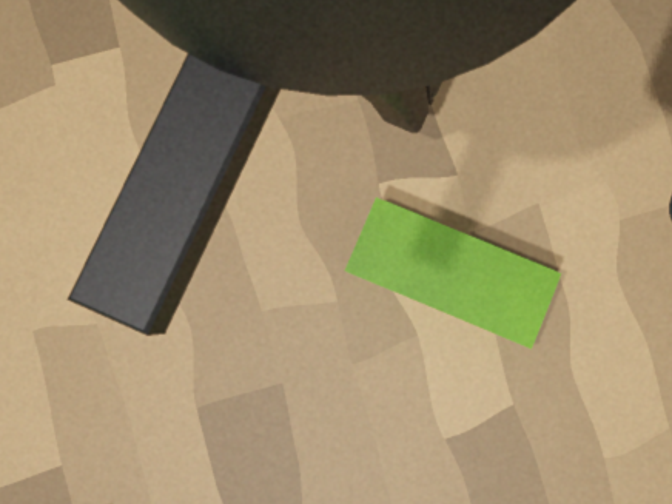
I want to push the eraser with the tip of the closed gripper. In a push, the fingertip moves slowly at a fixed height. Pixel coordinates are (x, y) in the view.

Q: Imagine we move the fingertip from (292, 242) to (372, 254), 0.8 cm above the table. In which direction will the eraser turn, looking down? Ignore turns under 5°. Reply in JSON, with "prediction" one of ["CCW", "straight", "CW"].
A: {"prediction": "straight"}
